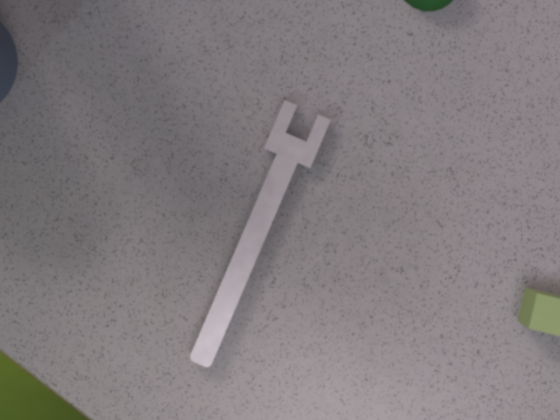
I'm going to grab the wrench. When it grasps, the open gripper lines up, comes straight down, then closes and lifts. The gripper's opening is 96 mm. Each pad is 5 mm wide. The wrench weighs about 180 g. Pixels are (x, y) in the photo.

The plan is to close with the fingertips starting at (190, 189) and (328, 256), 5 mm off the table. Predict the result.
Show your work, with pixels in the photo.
Way in: clear.
The fingers overlap it by 3 mm from their tips.
Width at the pads: 14 mm
Once gripped, the pads press on it head-on.
Weight: about 180 g
Center of mass: (258, 224), 1 mm horizontally from the middle of where it's gripped
The pads can hold that.
Answer: It's held firmly, and lifts cleanly.
